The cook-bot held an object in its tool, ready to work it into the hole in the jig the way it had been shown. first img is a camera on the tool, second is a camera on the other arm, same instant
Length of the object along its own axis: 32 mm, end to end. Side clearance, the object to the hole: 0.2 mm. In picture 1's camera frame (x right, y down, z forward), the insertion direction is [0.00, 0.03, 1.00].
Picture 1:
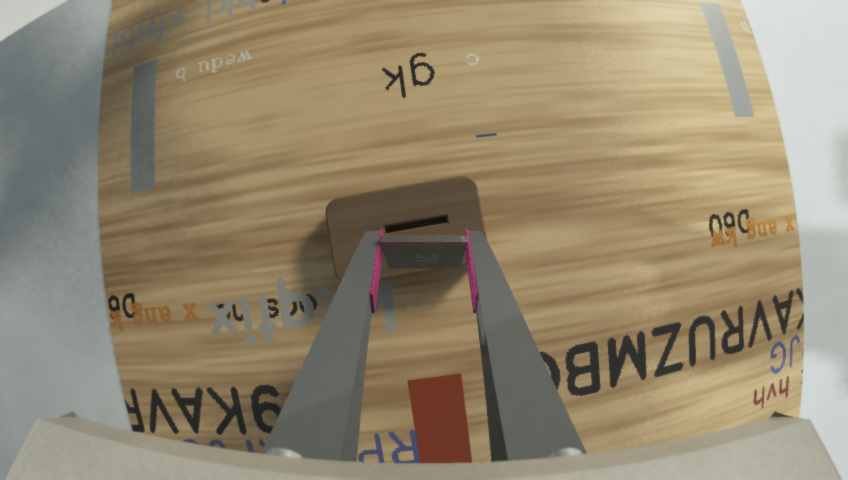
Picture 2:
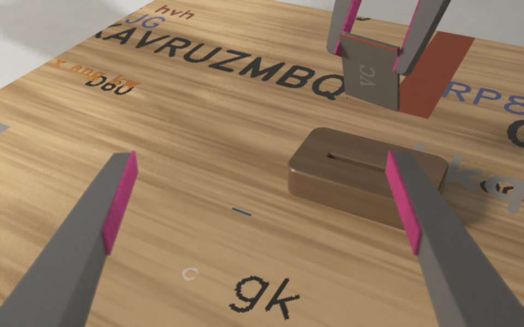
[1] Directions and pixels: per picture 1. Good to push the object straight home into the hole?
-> Not yet. Tilt the object's back end 14° toward the bottom of the picture, pivoting on its leading end. Roll it 10° anticlockwise, as seen from its back end. Shift the object 3.2 mm to the left and 15.4 mm toward the top of the picture. Then slide it straight in.

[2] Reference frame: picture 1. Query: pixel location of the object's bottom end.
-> (424, 265)

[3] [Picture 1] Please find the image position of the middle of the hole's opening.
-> (415, 224)

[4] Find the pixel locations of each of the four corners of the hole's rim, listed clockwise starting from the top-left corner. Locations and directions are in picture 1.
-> (384, 226), (446, 215), (447, 222), (385, 233)

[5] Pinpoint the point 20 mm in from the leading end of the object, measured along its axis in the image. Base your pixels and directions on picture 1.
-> (424, 250)

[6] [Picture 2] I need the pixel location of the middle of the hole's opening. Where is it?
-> (356, 162)

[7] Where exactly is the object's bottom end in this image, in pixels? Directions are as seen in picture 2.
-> (371, 101)

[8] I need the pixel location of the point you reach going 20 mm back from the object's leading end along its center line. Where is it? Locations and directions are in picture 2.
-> (370, 64)

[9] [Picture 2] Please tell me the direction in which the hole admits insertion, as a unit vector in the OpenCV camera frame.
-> [0.04, 0.78, 0.63]

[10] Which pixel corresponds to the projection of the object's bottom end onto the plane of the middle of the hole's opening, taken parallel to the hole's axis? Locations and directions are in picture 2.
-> (367, 141)

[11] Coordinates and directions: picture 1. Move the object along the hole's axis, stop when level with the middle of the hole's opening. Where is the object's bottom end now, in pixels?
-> (424, 264)

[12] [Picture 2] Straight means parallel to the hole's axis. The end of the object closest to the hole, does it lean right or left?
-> It leans right.
